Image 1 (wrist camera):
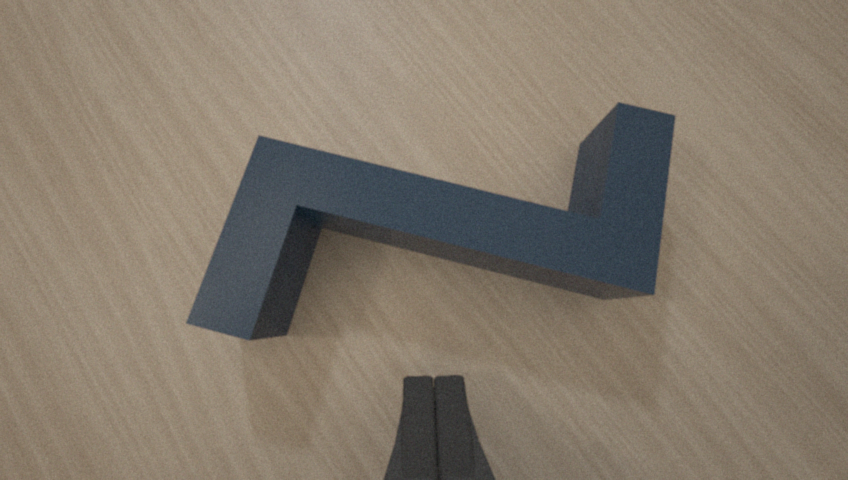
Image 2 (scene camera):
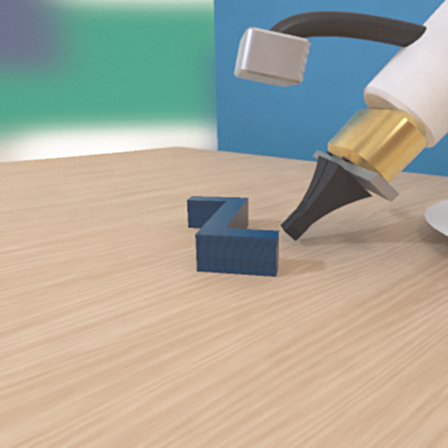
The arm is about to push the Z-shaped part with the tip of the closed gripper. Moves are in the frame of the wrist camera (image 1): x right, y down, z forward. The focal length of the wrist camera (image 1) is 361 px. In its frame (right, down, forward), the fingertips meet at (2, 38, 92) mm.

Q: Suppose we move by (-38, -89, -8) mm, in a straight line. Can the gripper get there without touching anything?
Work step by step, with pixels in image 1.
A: Path of the gripper's tip: (433, 389) to (269, 18)
Height above the table: 8 mm to 34 mm
After 39 mm, a finger hits the Z-shaped part at (397, 229).
Answer: No.

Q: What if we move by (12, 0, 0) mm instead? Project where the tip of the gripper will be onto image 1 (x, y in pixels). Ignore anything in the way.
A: (481, 389)

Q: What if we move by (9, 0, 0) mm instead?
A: (467, 390)
